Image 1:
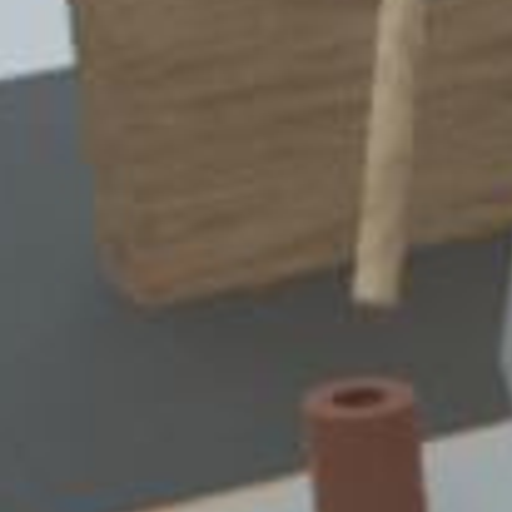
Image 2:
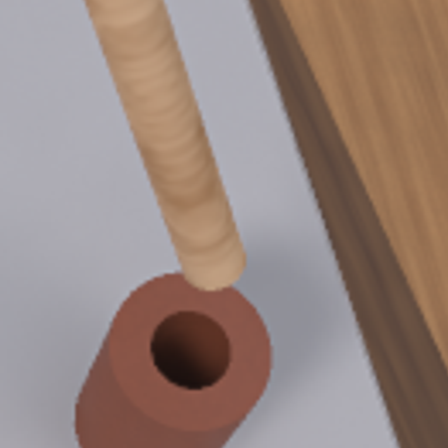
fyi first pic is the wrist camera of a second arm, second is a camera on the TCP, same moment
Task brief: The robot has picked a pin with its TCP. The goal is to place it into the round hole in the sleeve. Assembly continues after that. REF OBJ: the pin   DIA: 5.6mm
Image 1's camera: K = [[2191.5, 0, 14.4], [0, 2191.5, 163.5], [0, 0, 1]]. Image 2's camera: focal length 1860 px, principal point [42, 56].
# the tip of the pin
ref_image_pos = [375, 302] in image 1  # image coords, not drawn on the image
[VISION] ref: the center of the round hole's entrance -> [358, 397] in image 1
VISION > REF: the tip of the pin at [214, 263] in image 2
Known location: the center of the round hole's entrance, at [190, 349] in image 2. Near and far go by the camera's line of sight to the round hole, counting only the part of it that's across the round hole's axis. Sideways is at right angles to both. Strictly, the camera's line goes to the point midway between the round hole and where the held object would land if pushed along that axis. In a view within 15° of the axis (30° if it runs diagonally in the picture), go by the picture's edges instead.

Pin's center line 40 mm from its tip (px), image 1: [402, 8]
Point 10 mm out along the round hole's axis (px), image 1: [351, 325]
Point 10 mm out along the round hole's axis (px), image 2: [213, 312]
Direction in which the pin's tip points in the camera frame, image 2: [0.27, 0.67, 0.69]
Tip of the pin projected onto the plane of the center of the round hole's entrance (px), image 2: [186, 312]
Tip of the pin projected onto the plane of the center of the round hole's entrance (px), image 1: [384, 392]

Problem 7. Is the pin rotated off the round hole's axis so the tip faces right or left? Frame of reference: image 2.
Right

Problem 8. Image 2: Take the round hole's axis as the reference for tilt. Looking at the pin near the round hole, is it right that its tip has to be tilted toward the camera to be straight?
No

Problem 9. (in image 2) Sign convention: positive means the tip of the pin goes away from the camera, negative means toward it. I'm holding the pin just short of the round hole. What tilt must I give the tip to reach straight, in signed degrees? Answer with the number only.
3

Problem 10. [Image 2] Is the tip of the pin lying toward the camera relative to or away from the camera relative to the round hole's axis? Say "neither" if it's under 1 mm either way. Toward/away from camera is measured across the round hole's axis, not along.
Away

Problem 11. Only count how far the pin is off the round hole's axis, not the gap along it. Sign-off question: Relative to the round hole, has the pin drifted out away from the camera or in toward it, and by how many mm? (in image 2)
Out away from the camera, 2.9 mm

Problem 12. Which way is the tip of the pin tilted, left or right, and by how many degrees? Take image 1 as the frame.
Left, 11 degrees

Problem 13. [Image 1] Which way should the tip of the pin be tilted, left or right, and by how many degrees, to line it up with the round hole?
Right, 11 degrees
